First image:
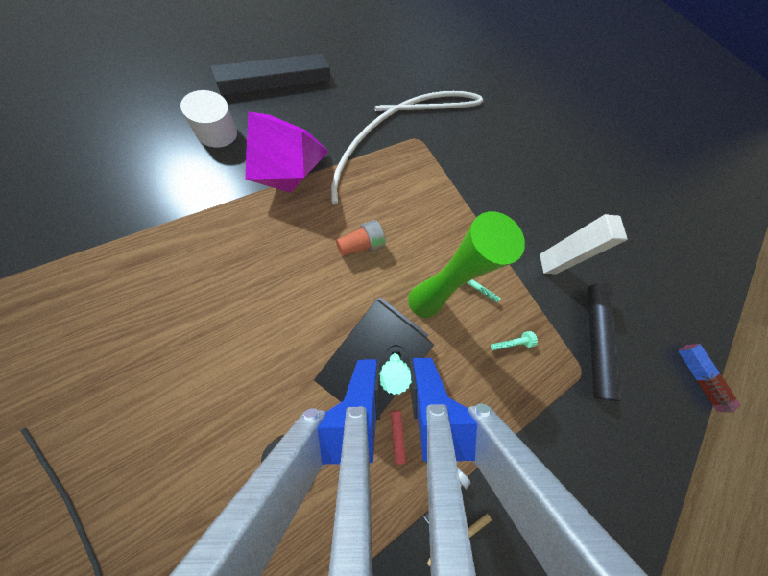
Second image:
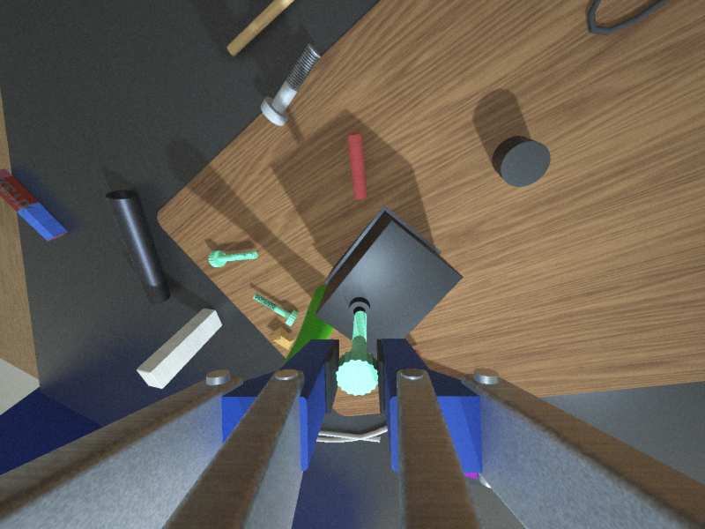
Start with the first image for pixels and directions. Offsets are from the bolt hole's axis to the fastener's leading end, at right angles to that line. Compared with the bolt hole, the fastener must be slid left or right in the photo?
Right
